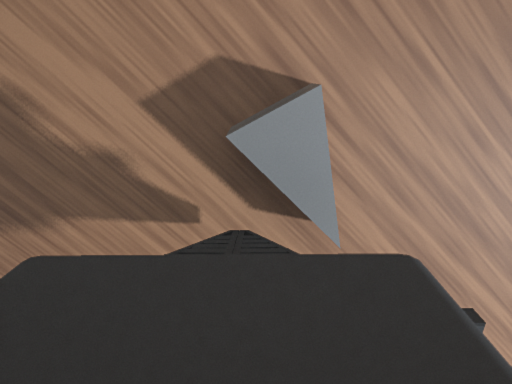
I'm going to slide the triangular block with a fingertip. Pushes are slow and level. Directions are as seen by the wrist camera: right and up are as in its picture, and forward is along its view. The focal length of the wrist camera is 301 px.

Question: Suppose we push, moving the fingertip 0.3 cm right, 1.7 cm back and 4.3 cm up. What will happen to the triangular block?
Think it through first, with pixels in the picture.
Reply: The push goes from (239, 238) to (245, 127).
In the picture, it goes mostly up.
The center of mass is at (294, 155).
The push's line passes left of the center of mass.
Pushing up, left of the center of mass, turns it clockwise.
Answer: It slides, and turns clockwise by about 30° (seen from above).
